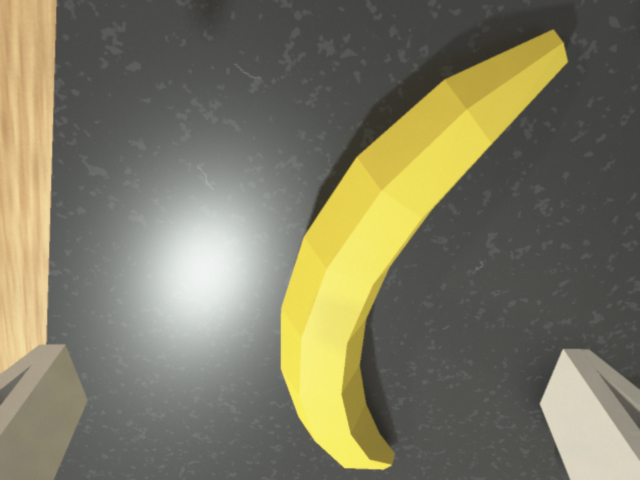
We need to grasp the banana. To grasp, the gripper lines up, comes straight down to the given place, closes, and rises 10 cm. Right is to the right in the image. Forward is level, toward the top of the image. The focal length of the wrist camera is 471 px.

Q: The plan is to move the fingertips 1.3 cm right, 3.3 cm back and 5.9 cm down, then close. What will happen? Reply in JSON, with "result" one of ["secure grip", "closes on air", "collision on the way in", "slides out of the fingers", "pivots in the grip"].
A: {"result": "secure grip"}
